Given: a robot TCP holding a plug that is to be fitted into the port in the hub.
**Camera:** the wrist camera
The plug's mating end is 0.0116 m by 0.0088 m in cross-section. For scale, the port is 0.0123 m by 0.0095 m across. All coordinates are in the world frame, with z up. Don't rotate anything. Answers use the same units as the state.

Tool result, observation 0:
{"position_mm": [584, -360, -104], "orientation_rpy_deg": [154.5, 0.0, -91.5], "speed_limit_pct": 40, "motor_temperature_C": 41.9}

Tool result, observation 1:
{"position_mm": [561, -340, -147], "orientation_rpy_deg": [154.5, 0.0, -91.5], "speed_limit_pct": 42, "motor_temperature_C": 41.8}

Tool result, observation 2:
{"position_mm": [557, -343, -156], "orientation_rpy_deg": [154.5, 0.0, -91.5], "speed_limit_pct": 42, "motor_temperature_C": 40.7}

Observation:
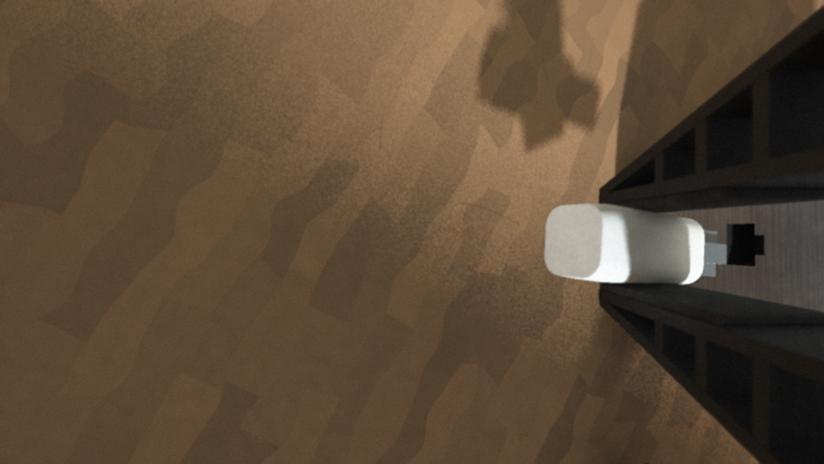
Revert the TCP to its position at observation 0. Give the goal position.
[584, -360, -104]
